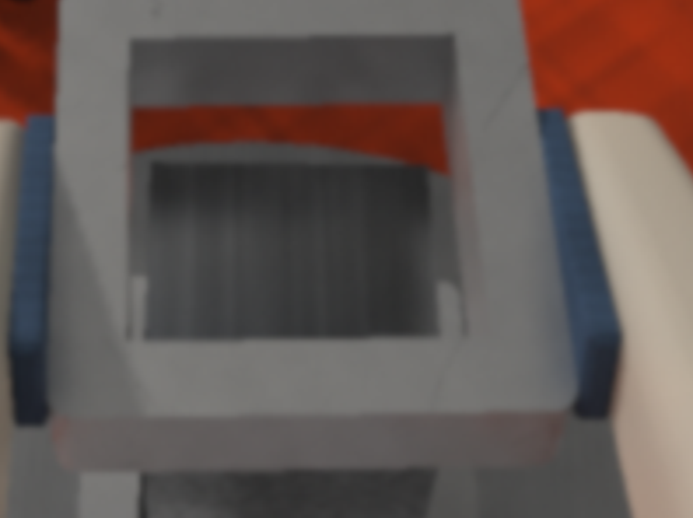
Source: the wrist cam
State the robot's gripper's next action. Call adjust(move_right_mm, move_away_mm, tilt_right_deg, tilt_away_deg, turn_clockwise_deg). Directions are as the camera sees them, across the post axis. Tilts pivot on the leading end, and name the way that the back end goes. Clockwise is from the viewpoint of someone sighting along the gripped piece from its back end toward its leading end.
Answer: adjust(0.1, -1.6, 0, 0, 2)
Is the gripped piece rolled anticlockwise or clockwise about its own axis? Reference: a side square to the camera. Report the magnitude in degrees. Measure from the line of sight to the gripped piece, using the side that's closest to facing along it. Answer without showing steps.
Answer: 7° anticlockwise
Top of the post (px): (291, 290)
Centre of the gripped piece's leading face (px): (294, 243)
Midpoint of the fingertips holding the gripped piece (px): (293, 149)
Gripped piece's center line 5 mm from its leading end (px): (297, 208)
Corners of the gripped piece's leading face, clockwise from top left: (67, 51), (499, 46), (559, 467), (54, 474)
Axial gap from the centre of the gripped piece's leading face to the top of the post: 3.8 mm
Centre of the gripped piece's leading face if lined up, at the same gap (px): (293, 265)
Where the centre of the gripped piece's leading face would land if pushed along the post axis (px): (292, 269)
